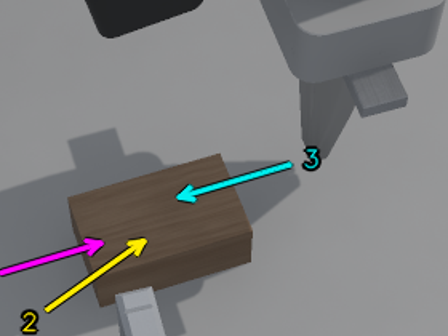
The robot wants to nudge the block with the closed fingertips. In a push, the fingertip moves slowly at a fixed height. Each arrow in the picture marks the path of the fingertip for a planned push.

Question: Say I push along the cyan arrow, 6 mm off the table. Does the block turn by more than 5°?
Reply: Yes.
